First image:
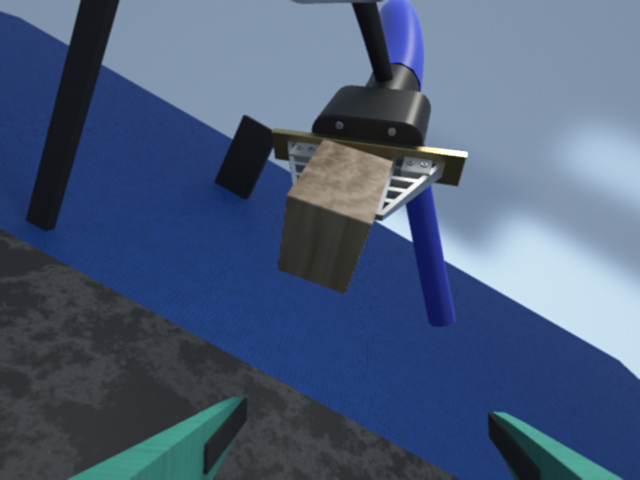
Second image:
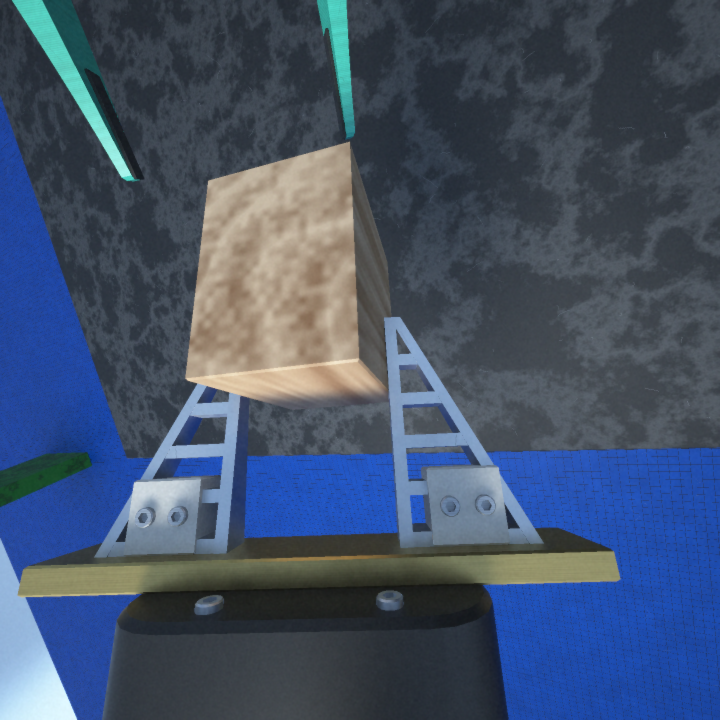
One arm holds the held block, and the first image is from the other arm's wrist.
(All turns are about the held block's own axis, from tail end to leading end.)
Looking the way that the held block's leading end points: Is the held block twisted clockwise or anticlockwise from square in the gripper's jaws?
Anticlockwise

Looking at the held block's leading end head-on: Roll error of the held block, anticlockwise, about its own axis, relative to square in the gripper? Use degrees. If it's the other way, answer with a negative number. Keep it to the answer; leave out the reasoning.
-11

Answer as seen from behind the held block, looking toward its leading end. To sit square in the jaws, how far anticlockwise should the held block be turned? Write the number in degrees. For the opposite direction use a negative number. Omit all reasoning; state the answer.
-11
